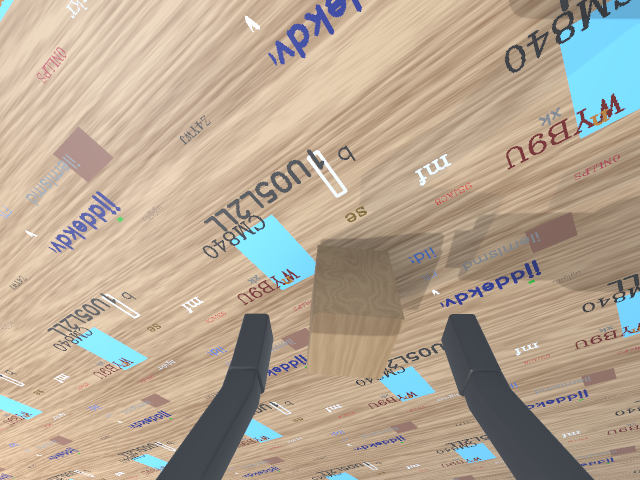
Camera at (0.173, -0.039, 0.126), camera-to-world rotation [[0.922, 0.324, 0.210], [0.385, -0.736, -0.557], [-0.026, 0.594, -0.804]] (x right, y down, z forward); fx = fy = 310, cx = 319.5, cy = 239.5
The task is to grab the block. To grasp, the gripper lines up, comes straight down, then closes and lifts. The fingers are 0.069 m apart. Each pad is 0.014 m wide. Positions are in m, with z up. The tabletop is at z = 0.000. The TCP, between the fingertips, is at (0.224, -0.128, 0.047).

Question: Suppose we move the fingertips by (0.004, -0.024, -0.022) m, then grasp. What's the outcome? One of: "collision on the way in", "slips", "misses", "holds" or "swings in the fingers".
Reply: holds

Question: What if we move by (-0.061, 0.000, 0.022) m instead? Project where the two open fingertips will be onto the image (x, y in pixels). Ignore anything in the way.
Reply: (67, 333) and (293, 334)

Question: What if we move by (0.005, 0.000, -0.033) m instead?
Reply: (292, 274) and (433, 274)

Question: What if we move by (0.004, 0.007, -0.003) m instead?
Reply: (287, 313) and (461, 313)

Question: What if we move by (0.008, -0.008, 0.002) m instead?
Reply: (282, 345) and (449, 346)

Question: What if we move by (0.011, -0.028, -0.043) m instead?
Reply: (286, 299) and (408, 299)

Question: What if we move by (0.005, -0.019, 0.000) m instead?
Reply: (269, 355) and (427, 356)

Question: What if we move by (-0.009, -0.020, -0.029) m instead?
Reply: (251, 298) and (388, 298)

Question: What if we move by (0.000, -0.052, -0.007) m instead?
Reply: (243, 375) and (378, 376)
